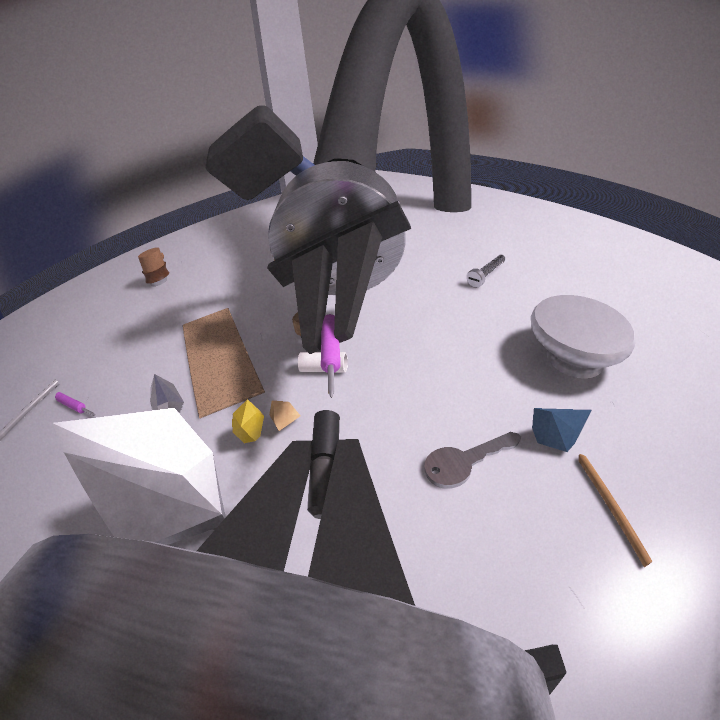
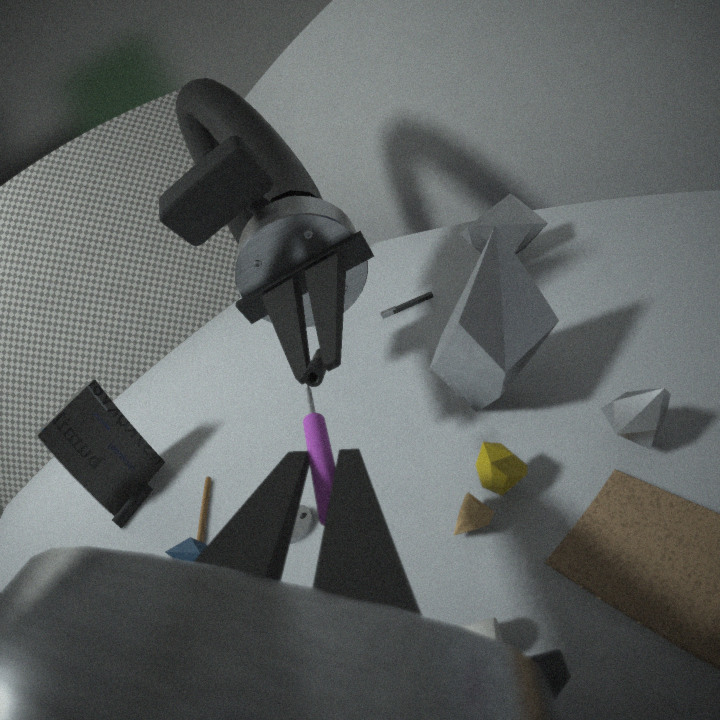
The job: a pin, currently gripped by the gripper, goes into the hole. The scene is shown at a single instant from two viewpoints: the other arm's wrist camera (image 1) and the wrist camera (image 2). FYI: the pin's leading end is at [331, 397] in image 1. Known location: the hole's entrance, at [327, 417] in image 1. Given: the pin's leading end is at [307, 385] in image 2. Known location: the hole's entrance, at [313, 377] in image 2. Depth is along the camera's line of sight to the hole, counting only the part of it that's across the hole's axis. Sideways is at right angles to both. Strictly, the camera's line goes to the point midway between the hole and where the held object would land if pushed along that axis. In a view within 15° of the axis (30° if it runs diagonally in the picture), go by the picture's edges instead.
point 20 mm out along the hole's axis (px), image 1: [330, 369]

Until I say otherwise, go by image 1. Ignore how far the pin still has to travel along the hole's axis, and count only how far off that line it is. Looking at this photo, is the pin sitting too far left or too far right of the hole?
It's sitting too far right.

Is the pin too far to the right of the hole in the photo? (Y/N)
Y
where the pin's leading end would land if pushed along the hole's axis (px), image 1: [330, 416]

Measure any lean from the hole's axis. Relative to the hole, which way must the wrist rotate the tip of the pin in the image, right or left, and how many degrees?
Left, 2 degrees

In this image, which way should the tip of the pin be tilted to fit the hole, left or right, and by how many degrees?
Left, 2 degrees
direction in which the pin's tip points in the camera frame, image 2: [-0.21, -0.51, 0.83]
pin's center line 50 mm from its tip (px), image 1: [330, 333]
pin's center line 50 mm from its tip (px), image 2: [325, 482]
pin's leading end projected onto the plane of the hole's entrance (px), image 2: [310, 378]

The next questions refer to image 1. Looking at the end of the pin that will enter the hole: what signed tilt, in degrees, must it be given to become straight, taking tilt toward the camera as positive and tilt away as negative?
-20°

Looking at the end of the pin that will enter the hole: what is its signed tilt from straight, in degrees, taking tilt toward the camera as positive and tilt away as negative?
20°
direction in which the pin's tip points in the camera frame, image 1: [0.07, 0.49, -0.87]
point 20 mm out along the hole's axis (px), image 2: [304, 396]

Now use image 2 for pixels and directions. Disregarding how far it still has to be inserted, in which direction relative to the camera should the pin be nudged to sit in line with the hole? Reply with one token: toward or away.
toward
